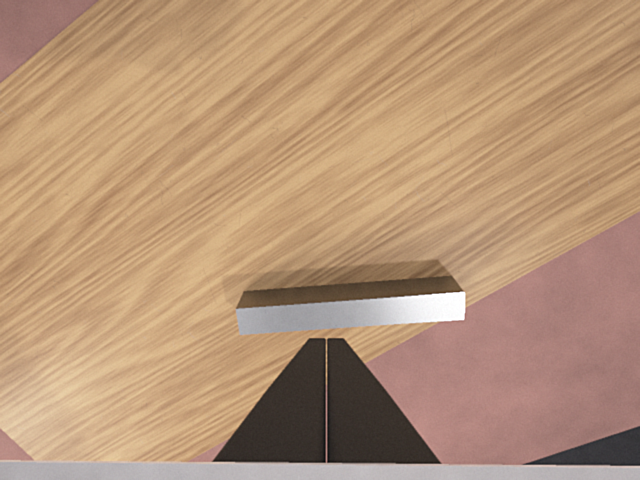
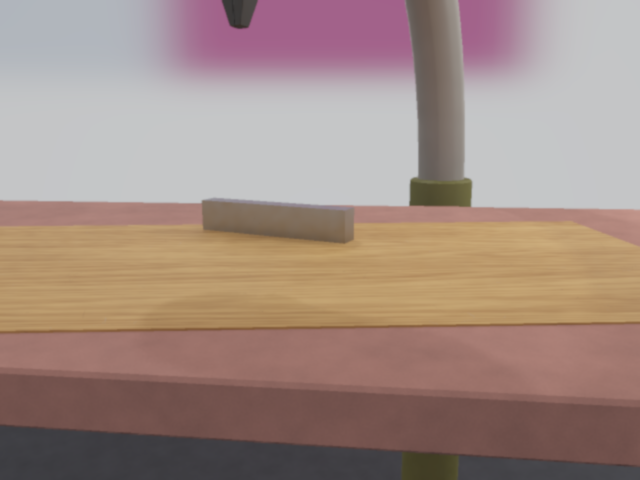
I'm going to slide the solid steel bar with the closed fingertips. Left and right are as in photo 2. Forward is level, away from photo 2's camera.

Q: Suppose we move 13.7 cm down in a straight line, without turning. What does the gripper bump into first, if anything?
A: Nothing
